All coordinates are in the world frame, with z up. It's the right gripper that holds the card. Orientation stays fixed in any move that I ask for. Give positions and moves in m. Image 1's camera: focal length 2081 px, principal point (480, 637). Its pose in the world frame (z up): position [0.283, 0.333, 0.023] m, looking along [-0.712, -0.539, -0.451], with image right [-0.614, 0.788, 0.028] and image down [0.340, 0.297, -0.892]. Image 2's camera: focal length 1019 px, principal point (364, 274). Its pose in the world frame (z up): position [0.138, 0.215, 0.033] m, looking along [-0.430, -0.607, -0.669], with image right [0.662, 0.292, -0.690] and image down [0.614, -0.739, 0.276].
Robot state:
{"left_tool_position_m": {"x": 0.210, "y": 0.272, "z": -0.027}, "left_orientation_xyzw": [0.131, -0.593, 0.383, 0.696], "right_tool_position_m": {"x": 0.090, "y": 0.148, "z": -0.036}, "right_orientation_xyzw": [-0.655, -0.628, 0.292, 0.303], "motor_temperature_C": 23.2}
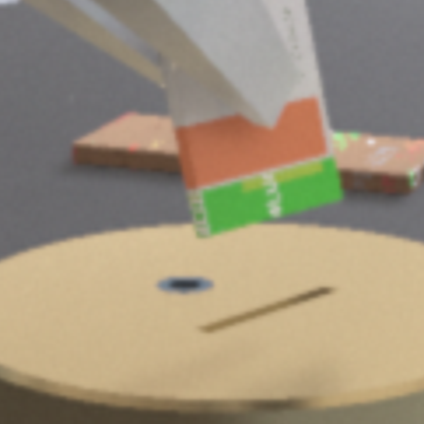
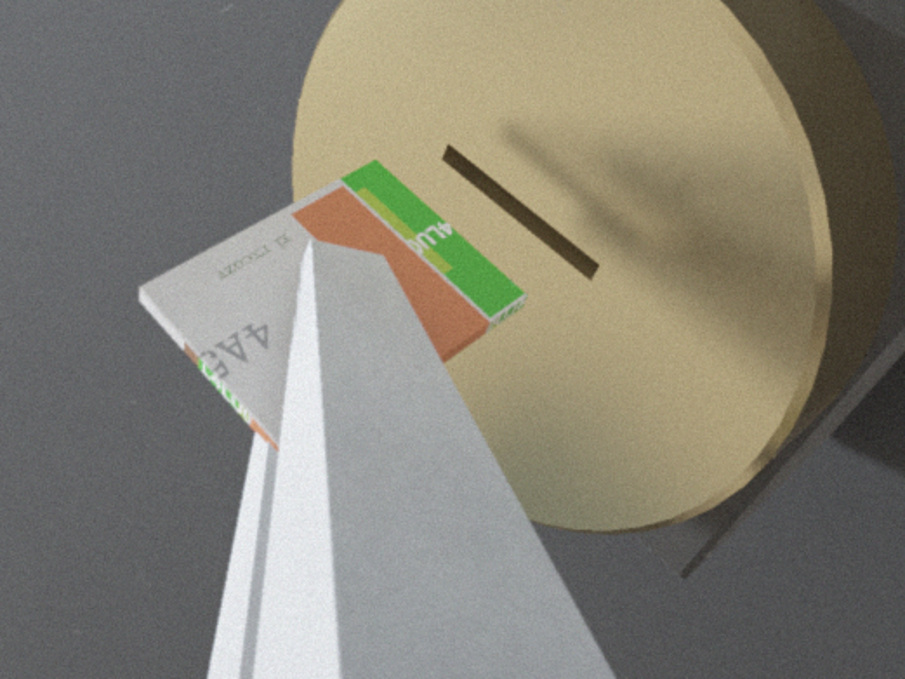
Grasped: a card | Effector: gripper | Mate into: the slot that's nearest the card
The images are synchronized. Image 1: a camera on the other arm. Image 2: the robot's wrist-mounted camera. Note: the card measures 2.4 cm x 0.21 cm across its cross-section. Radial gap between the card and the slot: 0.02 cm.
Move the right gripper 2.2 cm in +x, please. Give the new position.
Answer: {"x": 0.112, "y": 0.148, "z": -0.036}
